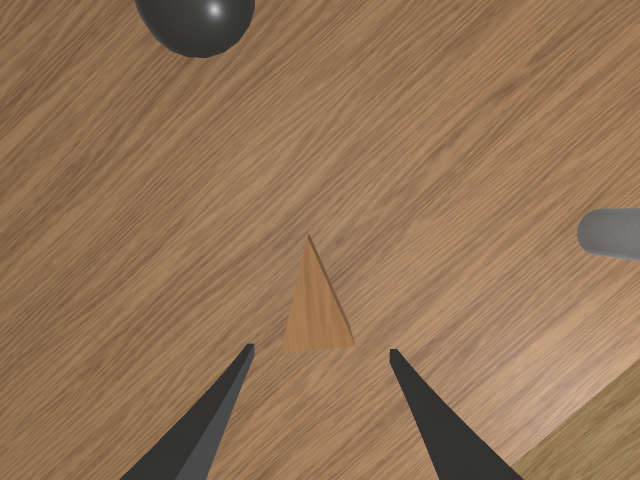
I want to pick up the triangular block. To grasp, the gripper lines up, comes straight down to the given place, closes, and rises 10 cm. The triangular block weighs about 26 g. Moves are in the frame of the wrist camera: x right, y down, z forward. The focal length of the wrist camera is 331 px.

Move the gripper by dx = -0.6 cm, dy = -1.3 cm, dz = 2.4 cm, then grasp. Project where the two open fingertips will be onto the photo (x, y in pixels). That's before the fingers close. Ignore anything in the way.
[251, 308] and [367, 312]

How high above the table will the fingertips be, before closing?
3.9 cm

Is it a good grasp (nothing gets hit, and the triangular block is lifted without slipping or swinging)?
No
